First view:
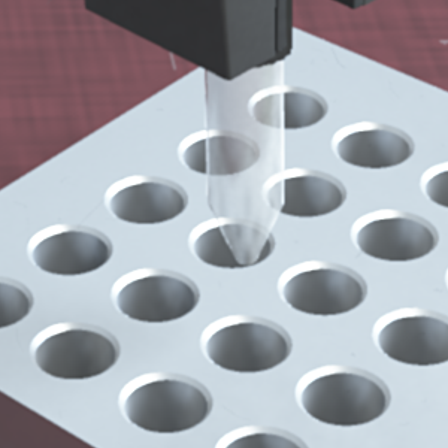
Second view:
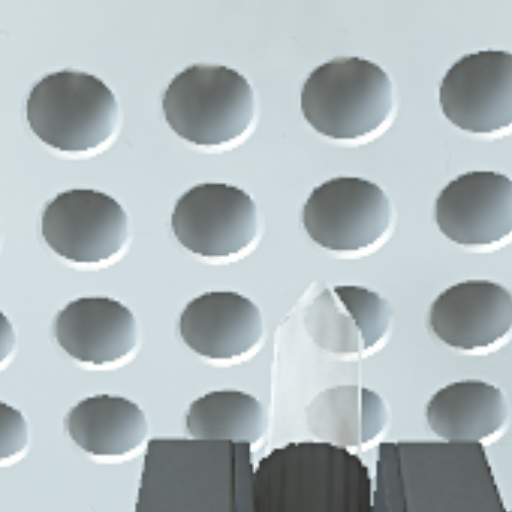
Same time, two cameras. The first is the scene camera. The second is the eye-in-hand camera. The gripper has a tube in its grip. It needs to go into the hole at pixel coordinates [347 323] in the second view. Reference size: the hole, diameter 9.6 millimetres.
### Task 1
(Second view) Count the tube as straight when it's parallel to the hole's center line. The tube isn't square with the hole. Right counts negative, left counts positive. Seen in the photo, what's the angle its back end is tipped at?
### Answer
6°
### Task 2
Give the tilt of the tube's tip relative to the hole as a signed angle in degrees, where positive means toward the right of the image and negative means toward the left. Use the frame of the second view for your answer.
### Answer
+6°
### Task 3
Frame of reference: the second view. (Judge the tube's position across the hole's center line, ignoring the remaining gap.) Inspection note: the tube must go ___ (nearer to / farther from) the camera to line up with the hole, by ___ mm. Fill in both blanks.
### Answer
Farther from, 12 mm
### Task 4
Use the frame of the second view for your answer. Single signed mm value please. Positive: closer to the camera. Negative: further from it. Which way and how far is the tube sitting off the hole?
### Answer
12
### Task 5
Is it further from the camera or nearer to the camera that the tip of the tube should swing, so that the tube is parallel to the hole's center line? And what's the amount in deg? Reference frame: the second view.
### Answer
Further, 5°
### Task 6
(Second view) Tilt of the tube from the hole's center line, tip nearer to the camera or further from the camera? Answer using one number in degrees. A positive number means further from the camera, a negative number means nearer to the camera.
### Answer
-5
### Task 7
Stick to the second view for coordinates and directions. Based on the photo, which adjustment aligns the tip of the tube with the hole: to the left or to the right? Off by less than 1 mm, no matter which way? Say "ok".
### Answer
Right
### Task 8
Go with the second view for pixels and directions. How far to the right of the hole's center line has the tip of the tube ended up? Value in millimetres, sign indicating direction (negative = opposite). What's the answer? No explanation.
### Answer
-2
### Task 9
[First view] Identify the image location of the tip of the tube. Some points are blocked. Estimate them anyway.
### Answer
[246, 260]
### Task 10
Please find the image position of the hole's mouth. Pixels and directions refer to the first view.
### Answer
[155, 295]
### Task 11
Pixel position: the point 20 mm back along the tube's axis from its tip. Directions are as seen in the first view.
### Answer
[244, 107]
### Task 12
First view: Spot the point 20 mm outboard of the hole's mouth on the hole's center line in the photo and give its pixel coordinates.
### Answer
[152, 159]
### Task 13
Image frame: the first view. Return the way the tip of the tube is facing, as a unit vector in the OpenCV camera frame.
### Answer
[0.07, 0.90, 0.44]
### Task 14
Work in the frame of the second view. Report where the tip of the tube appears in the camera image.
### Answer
[320, 288]
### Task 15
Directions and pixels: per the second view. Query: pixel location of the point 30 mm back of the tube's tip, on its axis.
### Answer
[311, 504]
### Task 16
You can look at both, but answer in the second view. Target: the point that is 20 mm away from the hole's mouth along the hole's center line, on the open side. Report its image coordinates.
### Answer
[361, 438]
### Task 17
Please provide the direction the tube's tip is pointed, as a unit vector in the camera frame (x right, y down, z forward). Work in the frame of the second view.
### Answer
[0.09, -0.66, 0.74]
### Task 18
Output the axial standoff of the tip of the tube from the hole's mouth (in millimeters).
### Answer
9 mm
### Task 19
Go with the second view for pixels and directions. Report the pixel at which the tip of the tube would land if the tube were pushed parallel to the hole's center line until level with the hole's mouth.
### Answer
[315, 241]
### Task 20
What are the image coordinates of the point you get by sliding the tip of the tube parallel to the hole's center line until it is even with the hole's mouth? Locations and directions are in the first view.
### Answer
[246, 320]
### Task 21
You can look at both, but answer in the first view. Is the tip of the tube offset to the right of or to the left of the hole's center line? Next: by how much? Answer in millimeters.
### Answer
Right, 11 mm
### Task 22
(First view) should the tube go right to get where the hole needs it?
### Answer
no
